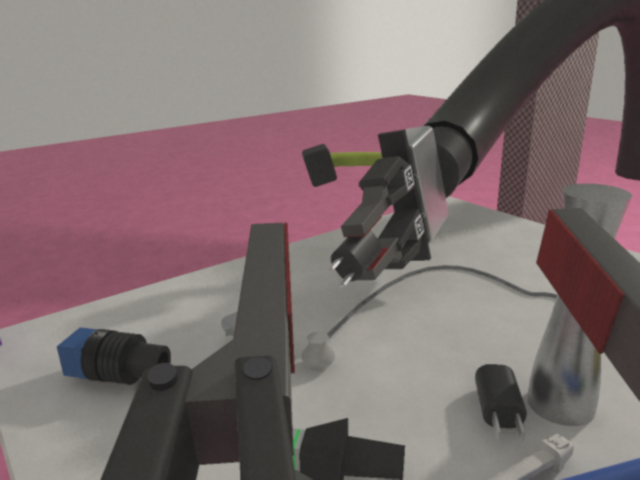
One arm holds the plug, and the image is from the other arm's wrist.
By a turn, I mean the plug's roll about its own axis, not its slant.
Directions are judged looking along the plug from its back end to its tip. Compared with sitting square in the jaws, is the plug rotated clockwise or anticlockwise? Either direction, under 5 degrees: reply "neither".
clockwise
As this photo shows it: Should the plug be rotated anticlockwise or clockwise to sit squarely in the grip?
clockwise
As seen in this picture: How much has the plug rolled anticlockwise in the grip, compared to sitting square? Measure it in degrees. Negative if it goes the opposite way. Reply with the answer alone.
24
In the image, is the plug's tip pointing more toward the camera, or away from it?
toward
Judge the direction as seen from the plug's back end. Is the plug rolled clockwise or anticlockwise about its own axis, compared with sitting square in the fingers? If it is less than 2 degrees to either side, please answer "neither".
clockwise
